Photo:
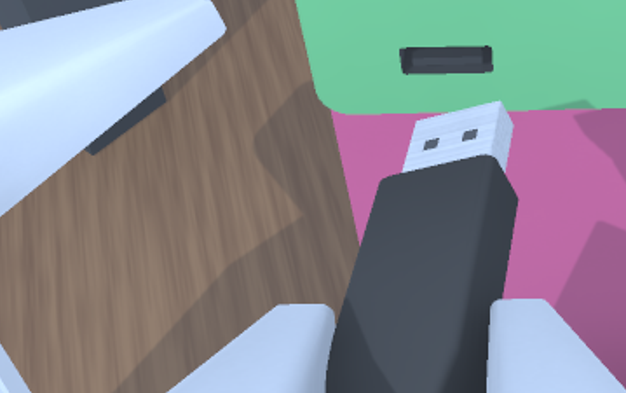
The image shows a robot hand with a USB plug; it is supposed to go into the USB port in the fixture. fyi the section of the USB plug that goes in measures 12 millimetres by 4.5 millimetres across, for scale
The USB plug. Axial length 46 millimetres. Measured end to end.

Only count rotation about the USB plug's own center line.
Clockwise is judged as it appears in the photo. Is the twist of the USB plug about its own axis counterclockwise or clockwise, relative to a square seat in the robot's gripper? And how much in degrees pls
counterclockwise, 21°
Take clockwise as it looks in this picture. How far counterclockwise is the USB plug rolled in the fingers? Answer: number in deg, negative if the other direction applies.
21
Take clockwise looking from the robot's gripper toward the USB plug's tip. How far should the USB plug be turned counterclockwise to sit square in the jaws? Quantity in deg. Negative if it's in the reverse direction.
-21
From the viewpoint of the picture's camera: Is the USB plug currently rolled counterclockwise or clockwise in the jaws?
counterclockwise
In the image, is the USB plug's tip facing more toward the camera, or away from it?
away
